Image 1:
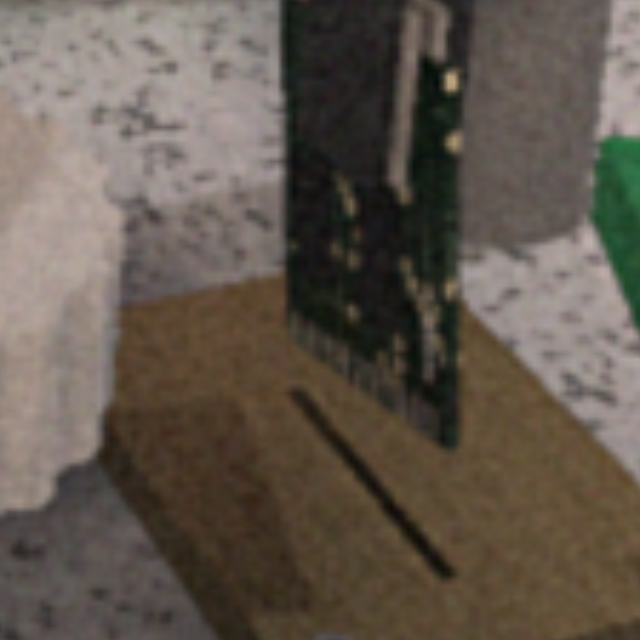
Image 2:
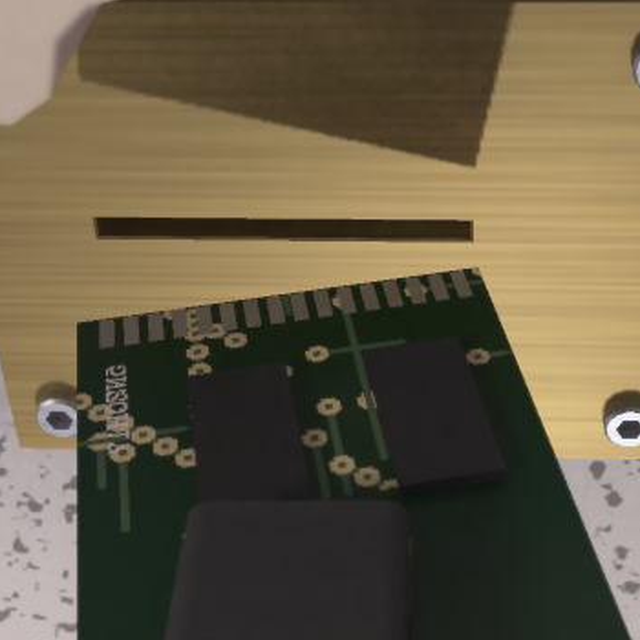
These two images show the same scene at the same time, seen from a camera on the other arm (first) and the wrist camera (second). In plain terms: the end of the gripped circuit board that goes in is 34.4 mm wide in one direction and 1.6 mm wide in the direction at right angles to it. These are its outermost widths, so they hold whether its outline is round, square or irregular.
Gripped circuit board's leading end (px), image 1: (368, 390)
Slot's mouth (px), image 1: (366, 476)
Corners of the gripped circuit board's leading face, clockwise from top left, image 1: (286, 337), (298, 335), (459, 449), (446, 452)
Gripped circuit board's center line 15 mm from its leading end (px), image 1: (366, 262)
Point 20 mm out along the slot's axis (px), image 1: (385, 329)
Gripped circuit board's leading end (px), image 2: (282, 300)
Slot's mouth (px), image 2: (282, 229)
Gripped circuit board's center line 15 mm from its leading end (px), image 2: (306, 419)
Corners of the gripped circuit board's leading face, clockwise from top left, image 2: (76, 321), (477, 265), (477, 280), (79, 335)
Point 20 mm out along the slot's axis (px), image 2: (252, 372)
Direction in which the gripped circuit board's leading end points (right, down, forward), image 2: [-0.20, -0.53, 0.82]
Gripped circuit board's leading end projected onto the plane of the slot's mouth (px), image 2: (296, 227)
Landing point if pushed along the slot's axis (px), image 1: (358, 470)

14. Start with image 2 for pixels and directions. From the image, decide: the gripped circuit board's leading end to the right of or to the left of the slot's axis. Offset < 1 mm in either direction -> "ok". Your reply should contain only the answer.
Right

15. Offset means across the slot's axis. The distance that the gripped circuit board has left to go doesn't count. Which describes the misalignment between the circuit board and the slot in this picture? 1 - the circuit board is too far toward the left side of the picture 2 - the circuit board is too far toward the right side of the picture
2

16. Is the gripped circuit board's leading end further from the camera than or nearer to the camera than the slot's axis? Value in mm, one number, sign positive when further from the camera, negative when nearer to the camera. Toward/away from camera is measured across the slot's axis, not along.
-0.6

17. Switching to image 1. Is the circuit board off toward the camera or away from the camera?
away from the camera

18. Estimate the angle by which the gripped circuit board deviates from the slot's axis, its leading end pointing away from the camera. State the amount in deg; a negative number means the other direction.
-12

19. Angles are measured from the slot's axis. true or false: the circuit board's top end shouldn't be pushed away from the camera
true
